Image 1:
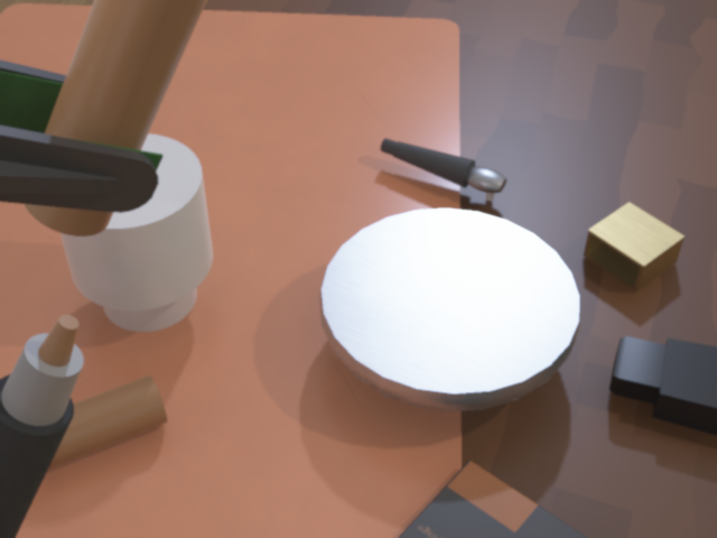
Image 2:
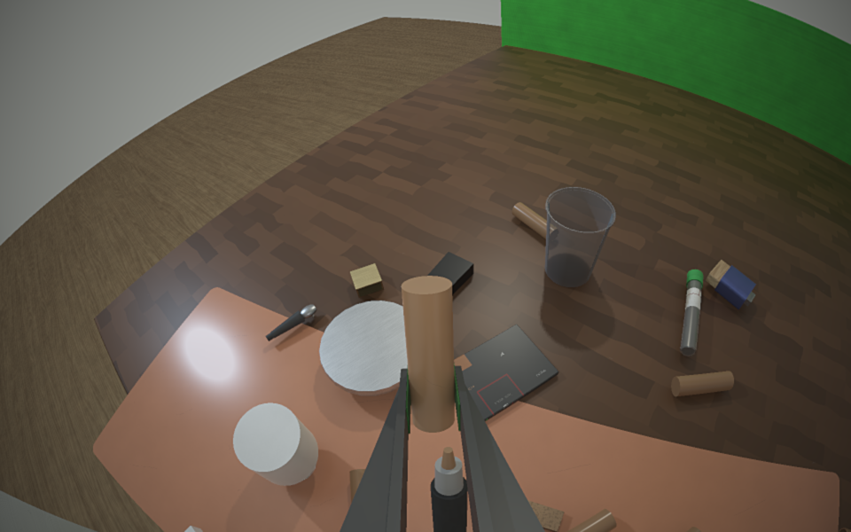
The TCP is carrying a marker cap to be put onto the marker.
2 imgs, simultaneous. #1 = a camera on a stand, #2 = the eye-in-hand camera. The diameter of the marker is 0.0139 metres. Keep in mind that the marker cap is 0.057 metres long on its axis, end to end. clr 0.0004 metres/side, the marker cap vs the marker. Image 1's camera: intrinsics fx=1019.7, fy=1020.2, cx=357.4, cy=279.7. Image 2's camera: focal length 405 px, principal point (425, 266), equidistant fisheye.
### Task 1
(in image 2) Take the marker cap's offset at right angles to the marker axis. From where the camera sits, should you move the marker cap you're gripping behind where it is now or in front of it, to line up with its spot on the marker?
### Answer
Behind

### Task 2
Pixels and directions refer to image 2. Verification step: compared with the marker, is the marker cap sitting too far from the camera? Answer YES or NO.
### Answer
NO

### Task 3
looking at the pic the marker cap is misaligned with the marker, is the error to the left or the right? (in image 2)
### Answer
to the left
